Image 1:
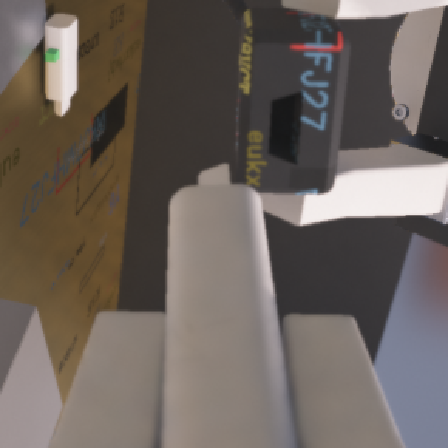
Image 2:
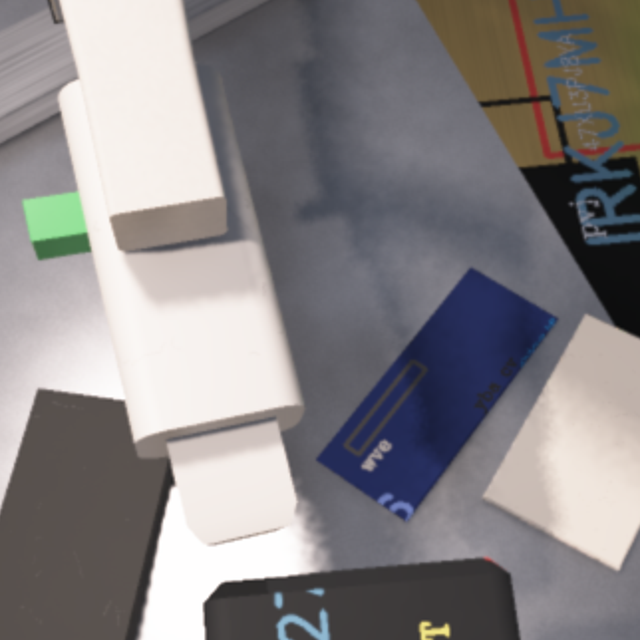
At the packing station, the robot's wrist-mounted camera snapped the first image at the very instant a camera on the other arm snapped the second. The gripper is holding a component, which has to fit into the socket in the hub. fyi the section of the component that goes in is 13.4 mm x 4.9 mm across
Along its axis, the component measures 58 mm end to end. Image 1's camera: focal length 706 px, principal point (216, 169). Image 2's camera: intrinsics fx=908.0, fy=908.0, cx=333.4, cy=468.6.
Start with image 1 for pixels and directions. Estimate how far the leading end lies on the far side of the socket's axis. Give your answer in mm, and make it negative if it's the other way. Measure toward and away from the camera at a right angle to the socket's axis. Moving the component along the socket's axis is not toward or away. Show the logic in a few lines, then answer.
Image 1: leading end at (213, 190), socket at (285, 128)
Image 2: leading end at (245, 537), socket at (333, 580)
Let g be the gap along the axis, d the offset away from image 1's camera, and s the offset to the right in image 1
s ≈ -12.8 mm
In image 1 it looks 8.1 mm out along the axis: 0.37 g + 0.92 d + 0.13 s = 8.1
In image 2 it looks 6.2 mm out along the axis: 0.99 g + 0.02 d + 0.12 s = 6.2
Solving: g = 7.7 mm, d = 7.5 mm
Answer: 7.5
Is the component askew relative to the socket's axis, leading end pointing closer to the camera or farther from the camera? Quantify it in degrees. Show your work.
Leading end at (213, 190)
30 mm back along its center line: (220, 319)
If it were straight, that would be at (208, 292)
The difference has a component of 29.4 px farther from the camera
At about 6.23 px/mm, that's 29.4 / 6.23 = 4.7 mm
Its back end leans asin(4.7 / 30) = 9° that way, so its leading end points closer to the camera
Answer: 9° closer
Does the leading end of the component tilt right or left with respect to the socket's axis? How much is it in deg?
3° left
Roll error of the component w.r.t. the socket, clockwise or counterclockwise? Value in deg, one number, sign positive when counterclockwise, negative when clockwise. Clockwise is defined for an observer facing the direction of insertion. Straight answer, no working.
3
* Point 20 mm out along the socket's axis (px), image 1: (294, 177)
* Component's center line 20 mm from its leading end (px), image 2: (208, 380)
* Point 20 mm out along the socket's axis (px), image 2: (315, 402)
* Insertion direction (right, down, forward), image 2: [0.10, 0.97, -0.24]
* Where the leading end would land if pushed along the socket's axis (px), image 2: (250, 601)
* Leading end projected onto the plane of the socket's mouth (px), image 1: (214, 171)
